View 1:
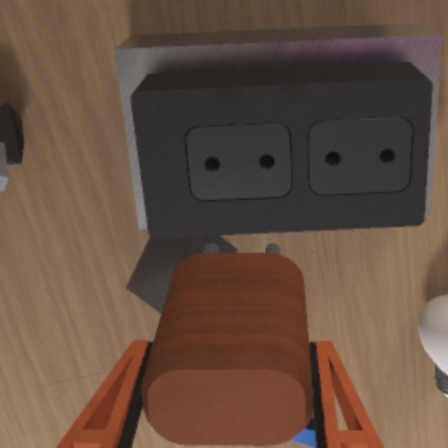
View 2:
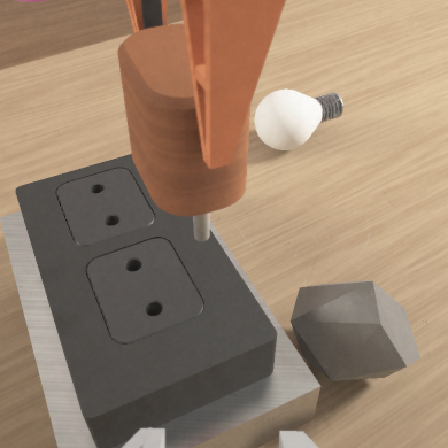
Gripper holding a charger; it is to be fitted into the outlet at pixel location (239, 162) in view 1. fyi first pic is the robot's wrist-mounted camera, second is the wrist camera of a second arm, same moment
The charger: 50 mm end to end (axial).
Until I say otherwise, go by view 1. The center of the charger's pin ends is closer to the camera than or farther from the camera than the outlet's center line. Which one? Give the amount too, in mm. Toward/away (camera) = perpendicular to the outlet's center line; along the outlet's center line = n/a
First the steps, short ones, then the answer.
View 1: tip at (242, 247), outlet at (239, 162)
View 2: tip at (189, 214), outlet at (143, 285)
Let g be the gap along the axis, d the offset away from view 1's camera, and s the offset to the right in view 1
s ≈ 3.0 mm
In view 1 it looks 25.6 mm out along the axis: 0.48 g + 0.88 d - 0.02 s = 25.6
In view 2 it looks 17.4 mm out along the axis: 0.64 g + 0.06 d + 0.77 s = 17.4
Solving: g = 22.0 mm, d = 17.2 mm
Answer: farther, 17.2 mm
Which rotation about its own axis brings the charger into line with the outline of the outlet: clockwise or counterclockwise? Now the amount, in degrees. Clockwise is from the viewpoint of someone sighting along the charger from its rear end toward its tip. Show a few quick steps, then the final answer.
Across its tip, its midline runs from (205, 247) to (279, 247)
Matched to the outlet, that would run from (205, 248) to (279, 246)
So it's rolled about 2° clockwise
Answer: counterclockwise, 2°
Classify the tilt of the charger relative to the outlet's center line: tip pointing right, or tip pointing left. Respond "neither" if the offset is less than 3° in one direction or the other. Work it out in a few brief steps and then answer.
Tip at (242, 247)
50 mm back along its center line: (226, 408)
If it were straight, that would be at (232, 405)
The difference has a component of 5.5 px left
At about 4.8 px/mm, that's 5.5 / 4.8 = 1.1 mm
Its rear end leans asin(1.1 / 50) = 1° that way, so its tip points right
Answer: neither
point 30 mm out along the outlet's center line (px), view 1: (234, 214)
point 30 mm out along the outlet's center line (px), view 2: (130, 215)
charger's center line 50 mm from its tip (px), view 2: (182, 56)
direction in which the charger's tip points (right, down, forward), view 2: [-0.01, 0.71, 0.71]
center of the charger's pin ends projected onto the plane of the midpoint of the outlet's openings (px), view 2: (193, 264)
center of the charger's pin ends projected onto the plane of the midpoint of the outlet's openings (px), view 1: (244, 206)
